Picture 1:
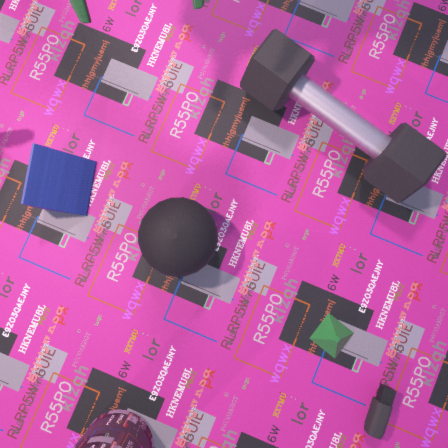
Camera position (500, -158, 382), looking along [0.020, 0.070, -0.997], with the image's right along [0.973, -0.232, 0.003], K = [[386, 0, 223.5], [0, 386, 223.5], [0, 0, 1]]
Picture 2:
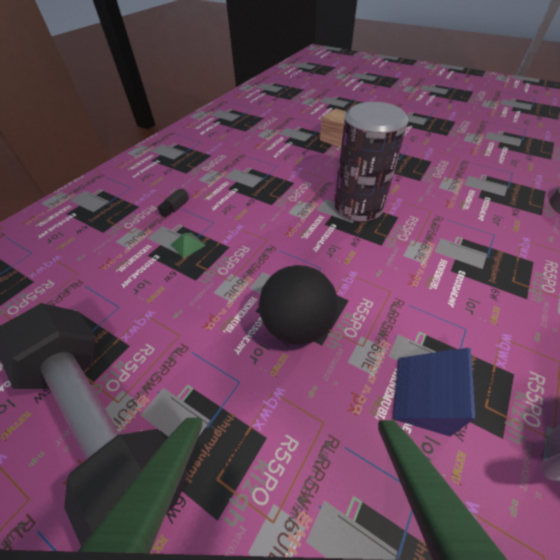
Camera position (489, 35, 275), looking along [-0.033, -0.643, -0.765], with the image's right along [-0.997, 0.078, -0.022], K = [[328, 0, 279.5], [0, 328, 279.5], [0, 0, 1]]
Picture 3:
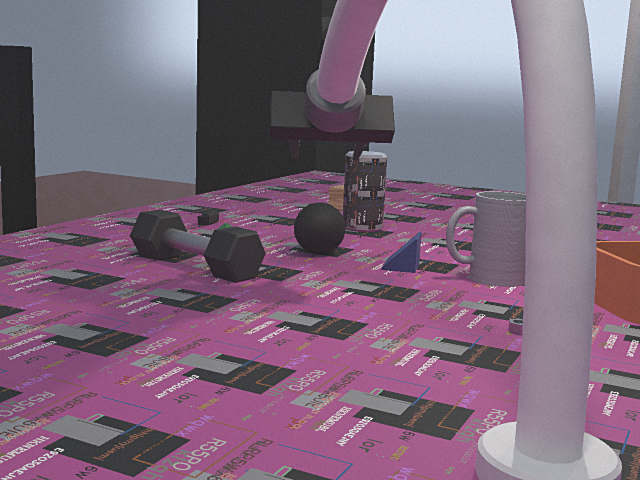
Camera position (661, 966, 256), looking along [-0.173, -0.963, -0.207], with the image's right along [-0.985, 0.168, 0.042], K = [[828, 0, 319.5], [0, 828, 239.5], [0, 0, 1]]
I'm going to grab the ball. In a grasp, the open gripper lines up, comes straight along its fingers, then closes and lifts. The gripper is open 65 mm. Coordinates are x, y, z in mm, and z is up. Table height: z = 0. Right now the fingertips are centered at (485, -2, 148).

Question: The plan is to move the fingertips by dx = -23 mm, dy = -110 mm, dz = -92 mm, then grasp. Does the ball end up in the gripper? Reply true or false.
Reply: false

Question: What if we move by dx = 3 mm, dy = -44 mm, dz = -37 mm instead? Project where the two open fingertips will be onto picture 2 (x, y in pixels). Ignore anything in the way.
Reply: (216, 360) and (335, 361)

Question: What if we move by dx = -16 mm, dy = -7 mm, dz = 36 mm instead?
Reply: (231, 358) and (447, 360)
